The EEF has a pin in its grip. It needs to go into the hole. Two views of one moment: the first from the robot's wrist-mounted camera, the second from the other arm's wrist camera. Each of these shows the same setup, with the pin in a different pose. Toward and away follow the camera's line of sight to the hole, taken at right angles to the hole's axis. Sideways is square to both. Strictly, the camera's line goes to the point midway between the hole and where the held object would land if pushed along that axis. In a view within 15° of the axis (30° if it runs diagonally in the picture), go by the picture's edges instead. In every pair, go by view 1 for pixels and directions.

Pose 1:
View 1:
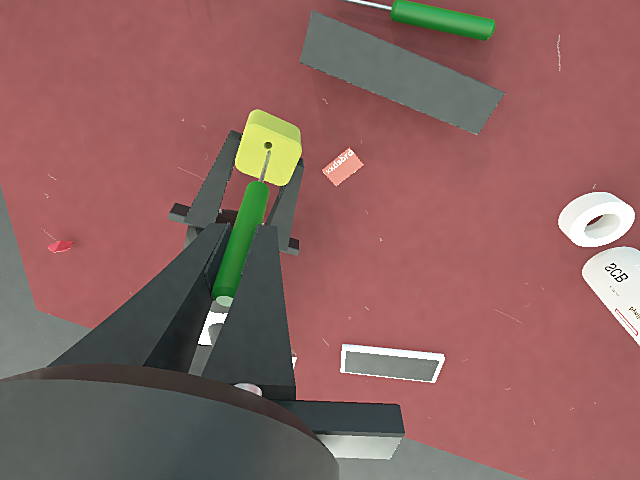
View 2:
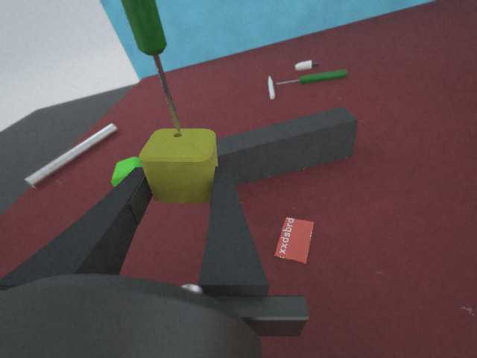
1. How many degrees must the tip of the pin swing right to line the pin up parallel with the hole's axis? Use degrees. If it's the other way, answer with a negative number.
-5
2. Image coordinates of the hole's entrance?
(268, 145)
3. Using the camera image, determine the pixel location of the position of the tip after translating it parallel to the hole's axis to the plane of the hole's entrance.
(270, 148)
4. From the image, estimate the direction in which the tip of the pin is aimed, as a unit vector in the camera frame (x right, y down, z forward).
[0.02, -0.73, 0.68]
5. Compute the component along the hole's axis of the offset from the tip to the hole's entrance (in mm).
1.6 mm

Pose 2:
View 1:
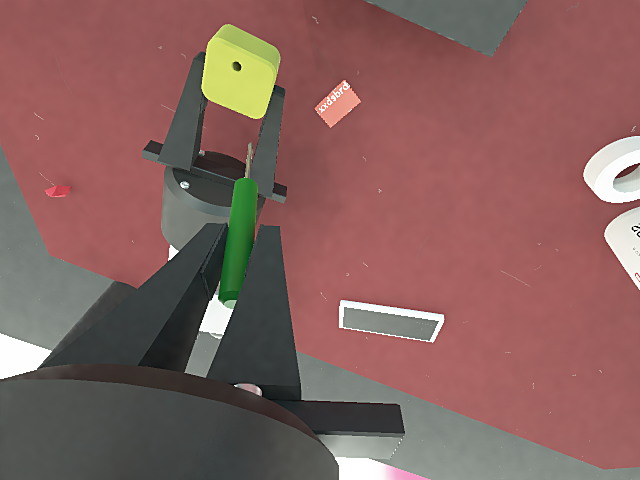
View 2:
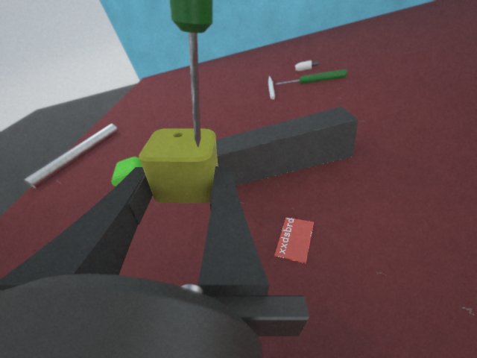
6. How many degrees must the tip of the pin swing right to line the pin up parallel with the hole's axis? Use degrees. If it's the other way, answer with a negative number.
5
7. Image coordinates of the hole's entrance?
(236, 66)
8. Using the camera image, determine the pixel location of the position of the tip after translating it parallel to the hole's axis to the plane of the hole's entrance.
(253, 132)
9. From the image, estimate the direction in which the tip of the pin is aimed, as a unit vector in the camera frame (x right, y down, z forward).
[-0.09, -0.77, 0.63]
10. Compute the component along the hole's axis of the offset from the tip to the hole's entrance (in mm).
9.7 mm

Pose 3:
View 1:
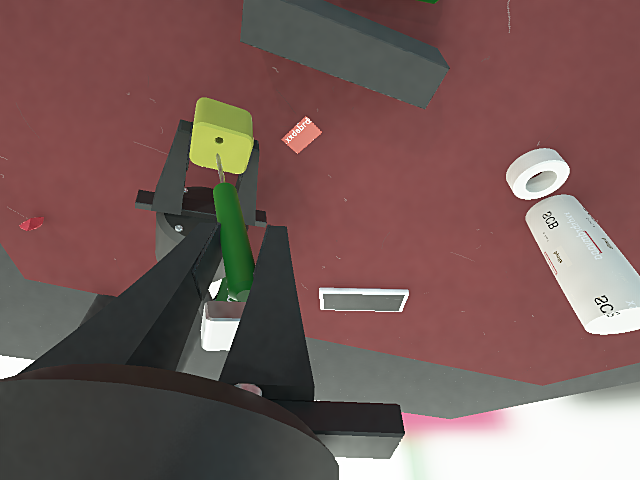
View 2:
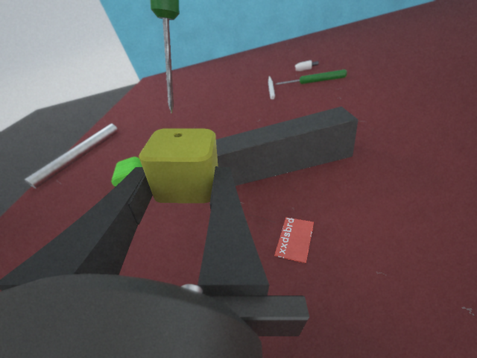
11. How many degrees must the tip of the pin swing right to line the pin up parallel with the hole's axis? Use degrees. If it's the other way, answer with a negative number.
7
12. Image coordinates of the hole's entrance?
(219, 141)
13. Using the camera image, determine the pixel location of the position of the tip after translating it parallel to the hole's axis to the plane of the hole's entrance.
(217, 140)
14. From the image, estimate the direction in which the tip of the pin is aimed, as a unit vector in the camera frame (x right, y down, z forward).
[-0.33, -0.69, 0.65]
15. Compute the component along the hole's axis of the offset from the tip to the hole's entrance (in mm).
10.8 mm

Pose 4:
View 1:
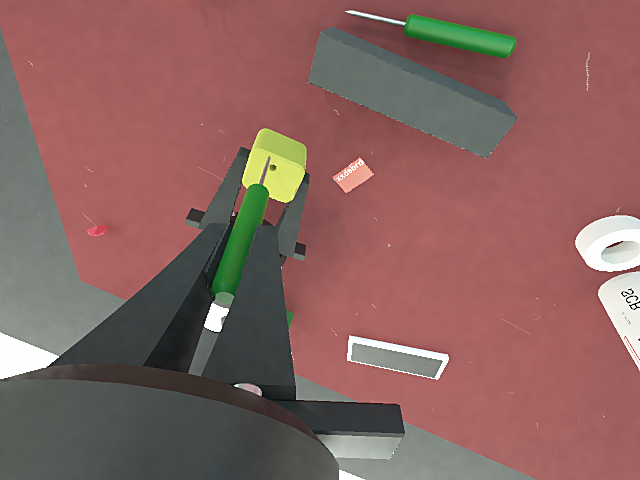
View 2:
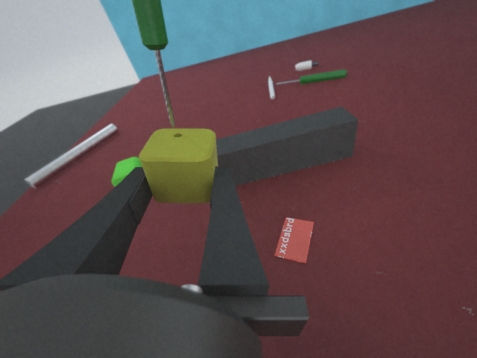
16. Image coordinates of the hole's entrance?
(272, 167)
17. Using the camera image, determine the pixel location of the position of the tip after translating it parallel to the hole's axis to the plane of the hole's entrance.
(269, 155)
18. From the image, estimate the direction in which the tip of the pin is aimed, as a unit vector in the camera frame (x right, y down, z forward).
[0.02, -0.69, 0.72]
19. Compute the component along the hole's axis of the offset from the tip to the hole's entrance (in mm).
0.2 mm
